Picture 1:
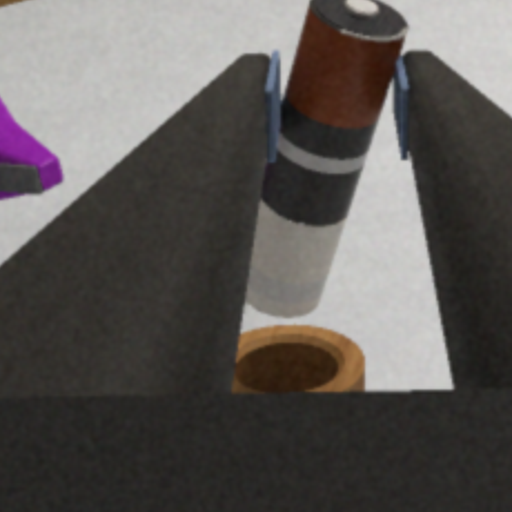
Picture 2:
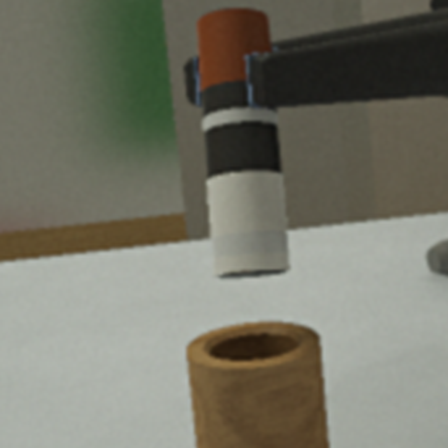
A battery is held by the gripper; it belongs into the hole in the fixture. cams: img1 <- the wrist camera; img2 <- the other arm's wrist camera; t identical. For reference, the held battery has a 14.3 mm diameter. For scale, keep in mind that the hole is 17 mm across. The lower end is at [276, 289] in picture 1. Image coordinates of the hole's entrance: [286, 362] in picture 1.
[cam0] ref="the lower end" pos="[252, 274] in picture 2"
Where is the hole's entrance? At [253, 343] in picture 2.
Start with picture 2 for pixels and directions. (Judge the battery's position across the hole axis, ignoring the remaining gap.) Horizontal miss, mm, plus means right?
1.1 mm
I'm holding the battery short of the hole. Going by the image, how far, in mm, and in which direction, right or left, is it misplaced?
1.1 mm, right
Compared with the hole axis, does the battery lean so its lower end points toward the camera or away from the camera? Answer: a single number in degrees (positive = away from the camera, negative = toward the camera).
-20
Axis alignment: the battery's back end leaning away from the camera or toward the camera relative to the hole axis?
Away
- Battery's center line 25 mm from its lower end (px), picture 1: [315, 160]
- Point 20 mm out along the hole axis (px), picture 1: [282, 249]
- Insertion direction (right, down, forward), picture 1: [0.02, 0.96, 0.29]
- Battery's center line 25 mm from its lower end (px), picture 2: [242, 144]
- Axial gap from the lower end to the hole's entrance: 13.4 mm
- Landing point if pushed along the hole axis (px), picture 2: [258, 343]
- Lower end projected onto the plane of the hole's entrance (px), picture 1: [279, 364]
